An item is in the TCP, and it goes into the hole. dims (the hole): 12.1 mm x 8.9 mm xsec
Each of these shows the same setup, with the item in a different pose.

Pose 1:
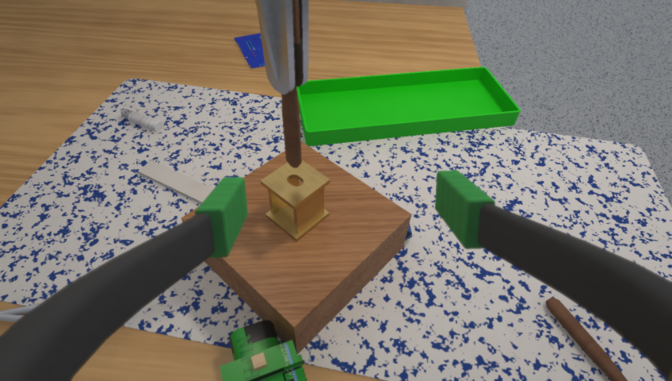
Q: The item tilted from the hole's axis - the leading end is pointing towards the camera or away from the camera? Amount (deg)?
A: 0 degrees

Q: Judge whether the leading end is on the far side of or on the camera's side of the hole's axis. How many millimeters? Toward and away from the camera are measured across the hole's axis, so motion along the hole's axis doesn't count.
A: 0.0 mm

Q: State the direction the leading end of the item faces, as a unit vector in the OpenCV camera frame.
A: [-0.02, 0.68, 0.73]

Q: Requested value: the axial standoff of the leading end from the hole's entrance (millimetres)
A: 14.5

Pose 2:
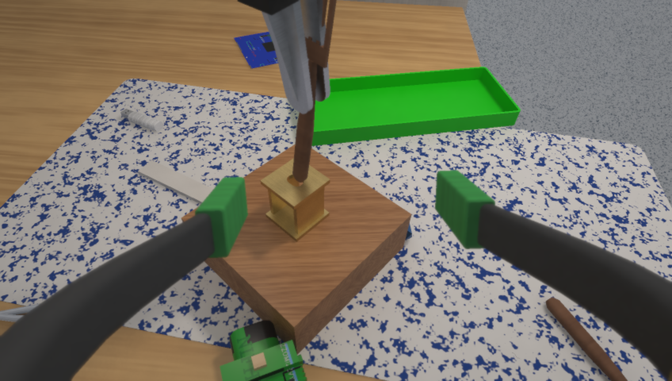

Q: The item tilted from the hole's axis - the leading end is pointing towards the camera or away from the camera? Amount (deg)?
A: 2 degrees towards

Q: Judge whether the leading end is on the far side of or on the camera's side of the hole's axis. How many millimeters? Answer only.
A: 0.0 mm

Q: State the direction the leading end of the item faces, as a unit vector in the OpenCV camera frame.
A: [-0.14, 0.70, 0.70]

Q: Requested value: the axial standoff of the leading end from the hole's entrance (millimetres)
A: 0.8

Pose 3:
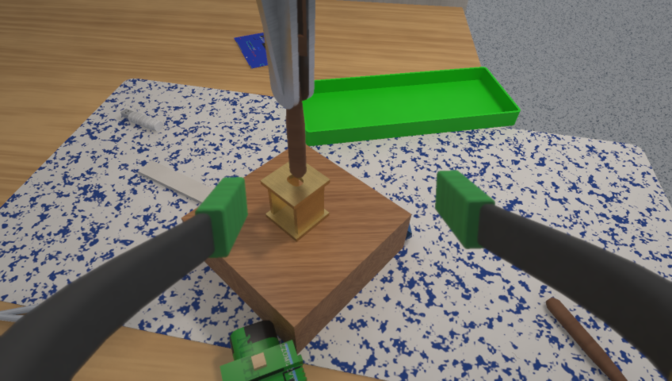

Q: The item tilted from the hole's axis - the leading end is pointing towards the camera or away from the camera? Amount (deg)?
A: 0 degrees

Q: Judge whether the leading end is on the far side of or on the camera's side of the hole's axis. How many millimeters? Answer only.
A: 1.4 mm to the camera's side

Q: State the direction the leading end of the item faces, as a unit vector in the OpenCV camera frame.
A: [-0.02, 0.68, 0.73]

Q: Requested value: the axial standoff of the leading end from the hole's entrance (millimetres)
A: 6.3
